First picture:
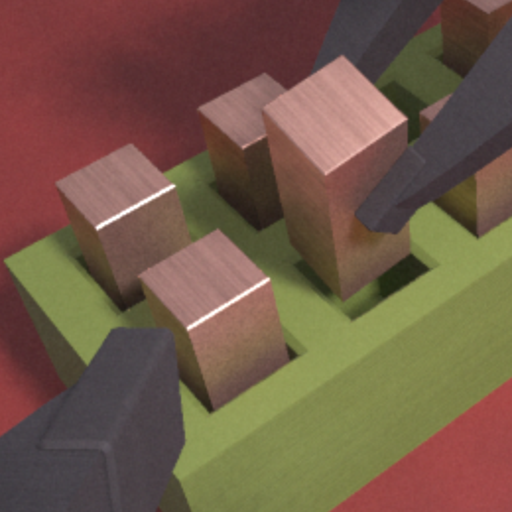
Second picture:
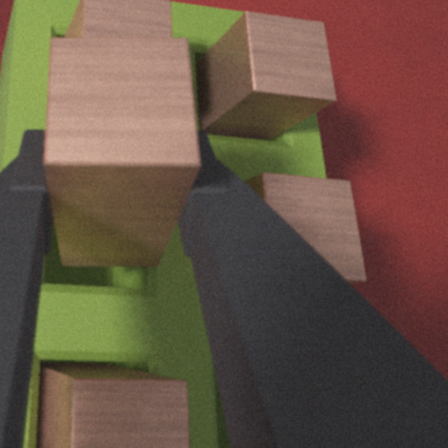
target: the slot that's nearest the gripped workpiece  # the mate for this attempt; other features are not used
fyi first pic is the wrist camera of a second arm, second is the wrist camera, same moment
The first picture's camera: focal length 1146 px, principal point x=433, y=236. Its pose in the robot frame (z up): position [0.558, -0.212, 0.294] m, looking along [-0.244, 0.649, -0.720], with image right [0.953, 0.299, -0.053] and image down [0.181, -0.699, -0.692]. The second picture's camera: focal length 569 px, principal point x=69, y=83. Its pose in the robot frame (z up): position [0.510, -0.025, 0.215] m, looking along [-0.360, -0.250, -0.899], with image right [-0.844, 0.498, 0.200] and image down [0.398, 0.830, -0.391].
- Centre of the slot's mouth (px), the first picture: x=360, y=261
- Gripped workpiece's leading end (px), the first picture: x=350, y=248
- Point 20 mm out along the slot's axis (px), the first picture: x=352, y=208
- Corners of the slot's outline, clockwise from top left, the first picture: x=291, y=259, x=369, y=212, x=430, y=264, x=350, y=315
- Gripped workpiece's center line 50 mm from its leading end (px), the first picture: x=337, y=142
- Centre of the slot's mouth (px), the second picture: x=99, y=230
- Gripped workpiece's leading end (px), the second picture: x=109, y=220
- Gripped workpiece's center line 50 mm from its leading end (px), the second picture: x=117, y=129
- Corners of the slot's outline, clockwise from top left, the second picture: x=50, y=175, x=147, y=184, x=149, y=288, x=45, y=282
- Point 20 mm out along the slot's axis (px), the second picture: x=121, y=216
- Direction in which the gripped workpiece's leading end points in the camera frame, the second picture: [0.03, 0.51, 0.86]
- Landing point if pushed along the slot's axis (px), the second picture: x=103, y=224
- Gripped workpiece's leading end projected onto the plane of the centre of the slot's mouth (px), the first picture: x=352, y=262
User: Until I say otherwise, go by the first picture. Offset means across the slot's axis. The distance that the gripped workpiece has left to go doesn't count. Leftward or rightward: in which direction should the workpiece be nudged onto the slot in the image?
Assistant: Rightward
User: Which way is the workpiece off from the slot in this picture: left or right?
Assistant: left
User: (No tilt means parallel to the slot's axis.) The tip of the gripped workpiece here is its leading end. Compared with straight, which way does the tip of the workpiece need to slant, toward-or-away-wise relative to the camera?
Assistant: Toward the camera
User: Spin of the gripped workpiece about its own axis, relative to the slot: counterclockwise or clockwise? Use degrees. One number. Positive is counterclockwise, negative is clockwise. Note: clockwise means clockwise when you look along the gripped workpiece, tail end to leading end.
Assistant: 0
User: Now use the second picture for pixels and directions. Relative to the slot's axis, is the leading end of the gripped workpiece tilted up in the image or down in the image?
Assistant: Down
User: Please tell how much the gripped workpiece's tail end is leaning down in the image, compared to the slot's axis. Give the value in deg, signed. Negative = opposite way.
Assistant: -7
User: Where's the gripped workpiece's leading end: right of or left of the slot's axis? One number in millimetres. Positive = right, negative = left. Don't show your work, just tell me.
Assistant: 1.2
